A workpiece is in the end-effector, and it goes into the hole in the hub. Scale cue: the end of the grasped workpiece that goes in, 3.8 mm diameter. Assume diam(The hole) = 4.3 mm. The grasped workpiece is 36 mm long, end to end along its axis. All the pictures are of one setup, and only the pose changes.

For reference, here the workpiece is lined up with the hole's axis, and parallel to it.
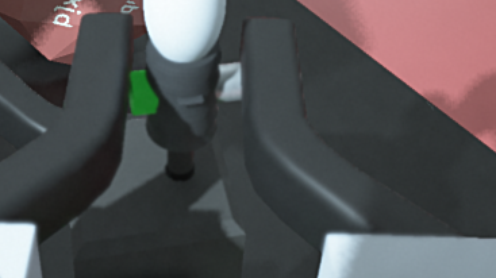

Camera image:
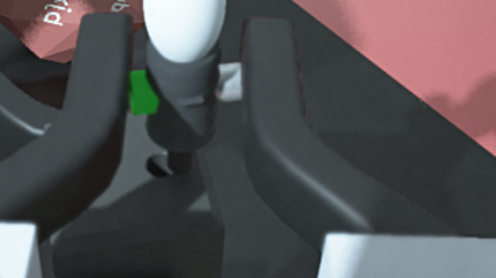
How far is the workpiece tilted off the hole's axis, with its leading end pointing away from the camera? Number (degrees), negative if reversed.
0.0

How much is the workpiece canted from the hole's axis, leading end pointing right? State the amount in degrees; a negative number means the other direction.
0.0

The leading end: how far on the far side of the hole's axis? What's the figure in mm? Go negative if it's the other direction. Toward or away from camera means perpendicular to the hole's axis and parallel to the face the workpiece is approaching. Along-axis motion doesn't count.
0
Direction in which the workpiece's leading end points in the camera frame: [-0.03, 0.81, 0.58]

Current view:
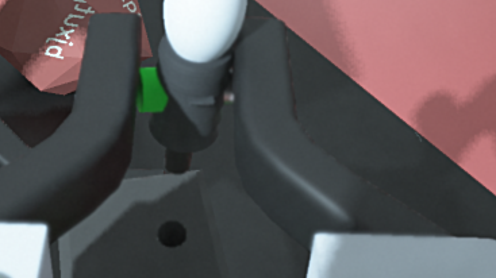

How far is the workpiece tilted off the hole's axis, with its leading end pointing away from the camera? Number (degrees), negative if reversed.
-0.7

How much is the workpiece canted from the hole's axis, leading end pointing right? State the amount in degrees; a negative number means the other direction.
-4.4

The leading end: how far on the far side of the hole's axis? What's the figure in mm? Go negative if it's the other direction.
+5
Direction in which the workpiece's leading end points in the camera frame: [-0.13, 0.82, 0.57]

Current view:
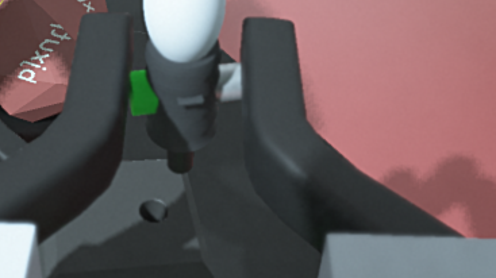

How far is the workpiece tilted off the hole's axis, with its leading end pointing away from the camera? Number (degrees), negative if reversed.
+6.6

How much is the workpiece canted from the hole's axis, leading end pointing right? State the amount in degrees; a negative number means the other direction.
+5.2
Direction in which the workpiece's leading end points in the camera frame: [-0.03, 0.81, 0.58]
